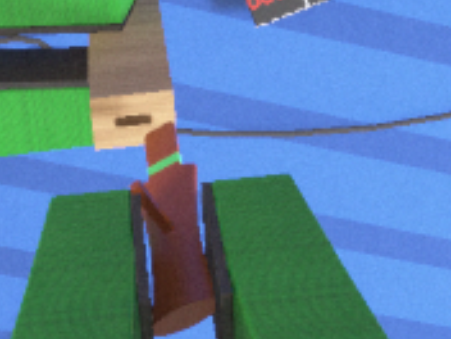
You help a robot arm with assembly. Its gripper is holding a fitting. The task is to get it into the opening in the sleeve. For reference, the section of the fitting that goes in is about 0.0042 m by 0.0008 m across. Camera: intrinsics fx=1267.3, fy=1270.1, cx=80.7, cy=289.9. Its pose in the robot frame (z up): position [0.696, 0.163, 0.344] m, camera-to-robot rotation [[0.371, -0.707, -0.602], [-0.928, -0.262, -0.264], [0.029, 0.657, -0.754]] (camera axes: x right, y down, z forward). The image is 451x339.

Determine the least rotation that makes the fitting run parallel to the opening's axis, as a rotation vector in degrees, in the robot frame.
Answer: [-5, 8, 0]
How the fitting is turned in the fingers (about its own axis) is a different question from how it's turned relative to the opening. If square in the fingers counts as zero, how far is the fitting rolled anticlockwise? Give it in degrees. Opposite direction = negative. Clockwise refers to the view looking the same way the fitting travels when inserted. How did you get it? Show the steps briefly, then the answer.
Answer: Across its tip, its midline runs from [147, 135] to [171, 122]
Square in the fingers, that would run from [145, 130] to [173, 127]
So it's rolled about 27° anticlockwise
So: 27
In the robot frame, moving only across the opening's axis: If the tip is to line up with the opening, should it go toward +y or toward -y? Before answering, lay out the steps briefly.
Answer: Move to the right ≈ -3.1 mm, along [0.48, -0.88, 0.01]
Move further from the camera ≈ -0.2 mm, along [-0.86, -0.47, 0.17]
y: -3.1 × -0.88 + -0.2 × -0.47 = 2.8 mm
So: +y
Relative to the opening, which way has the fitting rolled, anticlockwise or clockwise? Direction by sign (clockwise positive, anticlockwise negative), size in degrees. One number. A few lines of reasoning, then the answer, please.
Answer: Across its tip, its midline runs from [147, 135] to [171, 122]
Matched to the opening, that would run from [145, 130] to [173, 127]
So it's rolled about 27° anticlockwise
So: -27
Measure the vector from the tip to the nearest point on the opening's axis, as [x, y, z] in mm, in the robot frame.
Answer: [-1.3, 2.8, -0.1]
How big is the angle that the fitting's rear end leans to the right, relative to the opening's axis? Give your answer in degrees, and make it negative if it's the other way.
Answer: 1
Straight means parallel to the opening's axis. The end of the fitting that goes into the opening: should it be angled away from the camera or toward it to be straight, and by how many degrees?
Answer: Away from the camera, 9°
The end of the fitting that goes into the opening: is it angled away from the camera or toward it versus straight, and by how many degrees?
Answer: Toward the camera, 9°
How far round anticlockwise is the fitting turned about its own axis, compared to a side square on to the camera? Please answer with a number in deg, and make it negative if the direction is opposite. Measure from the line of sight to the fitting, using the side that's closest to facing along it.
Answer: 24
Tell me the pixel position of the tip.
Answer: [159, 129]
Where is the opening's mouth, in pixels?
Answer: [133, 120]
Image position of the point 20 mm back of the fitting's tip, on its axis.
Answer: [173, 228]
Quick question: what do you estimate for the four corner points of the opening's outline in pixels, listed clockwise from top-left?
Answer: [113, 117], [152, 113], [153, 123], [114, 127]
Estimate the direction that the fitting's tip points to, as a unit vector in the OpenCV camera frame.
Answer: [-0.03, -0.65, 0.76]
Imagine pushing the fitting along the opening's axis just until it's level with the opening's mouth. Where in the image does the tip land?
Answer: [158, 119]
